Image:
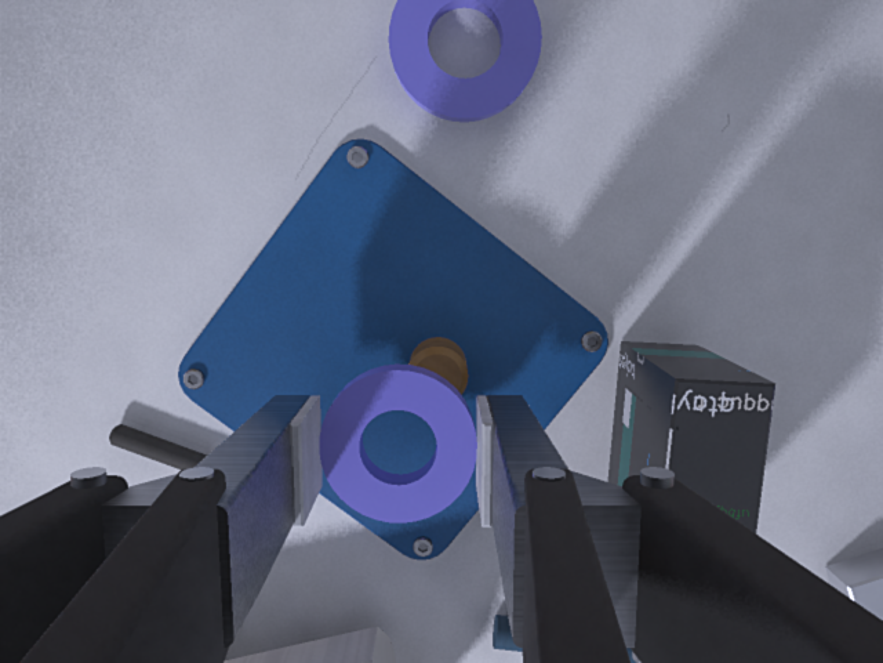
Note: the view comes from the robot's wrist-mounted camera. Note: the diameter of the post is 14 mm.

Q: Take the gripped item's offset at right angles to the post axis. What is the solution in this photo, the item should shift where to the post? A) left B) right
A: B

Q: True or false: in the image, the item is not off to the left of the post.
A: False

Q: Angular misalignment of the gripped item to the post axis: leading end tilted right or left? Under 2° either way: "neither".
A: neither

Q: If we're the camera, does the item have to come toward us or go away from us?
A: toward us

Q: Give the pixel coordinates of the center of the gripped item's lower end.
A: x=400, y=438

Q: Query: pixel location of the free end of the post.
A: x=437, y=377

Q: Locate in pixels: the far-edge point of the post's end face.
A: x=434, y=401

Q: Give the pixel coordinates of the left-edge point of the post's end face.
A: x=413, y=374

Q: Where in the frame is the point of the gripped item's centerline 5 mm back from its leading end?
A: x=398, y=445

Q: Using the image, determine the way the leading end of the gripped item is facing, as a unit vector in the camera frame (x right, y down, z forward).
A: [0.00, -0.15, 0.99]

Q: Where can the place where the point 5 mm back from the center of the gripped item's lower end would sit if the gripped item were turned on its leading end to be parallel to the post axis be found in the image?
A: x=398, y=445

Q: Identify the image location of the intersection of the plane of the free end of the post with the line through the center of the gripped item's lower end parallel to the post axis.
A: x=400, y=436
